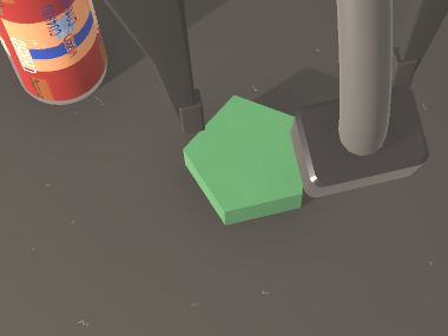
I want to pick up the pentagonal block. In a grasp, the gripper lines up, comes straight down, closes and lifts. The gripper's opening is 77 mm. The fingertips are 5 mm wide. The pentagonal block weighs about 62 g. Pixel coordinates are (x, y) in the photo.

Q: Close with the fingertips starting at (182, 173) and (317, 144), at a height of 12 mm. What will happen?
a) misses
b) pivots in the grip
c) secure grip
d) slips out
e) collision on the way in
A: c
